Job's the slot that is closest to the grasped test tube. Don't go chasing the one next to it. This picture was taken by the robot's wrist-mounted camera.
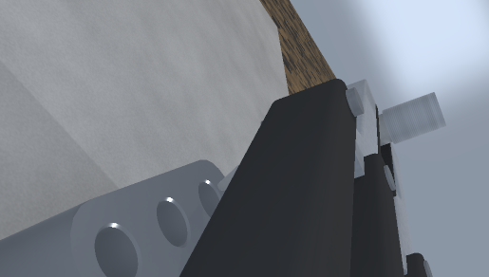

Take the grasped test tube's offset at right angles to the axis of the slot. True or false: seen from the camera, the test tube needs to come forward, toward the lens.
False
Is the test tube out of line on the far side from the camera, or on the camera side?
On the camera side, 3 mm.
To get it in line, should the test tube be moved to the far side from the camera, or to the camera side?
To the far side from the camera, 3 mm.
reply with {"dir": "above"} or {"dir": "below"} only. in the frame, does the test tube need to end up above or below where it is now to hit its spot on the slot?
{"dir": "below"}
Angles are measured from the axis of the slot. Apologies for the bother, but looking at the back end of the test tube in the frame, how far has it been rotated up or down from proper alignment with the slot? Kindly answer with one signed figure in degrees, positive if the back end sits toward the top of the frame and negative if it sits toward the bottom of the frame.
-4°
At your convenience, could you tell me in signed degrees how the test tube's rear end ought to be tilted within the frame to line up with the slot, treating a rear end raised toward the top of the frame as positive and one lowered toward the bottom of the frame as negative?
+4°
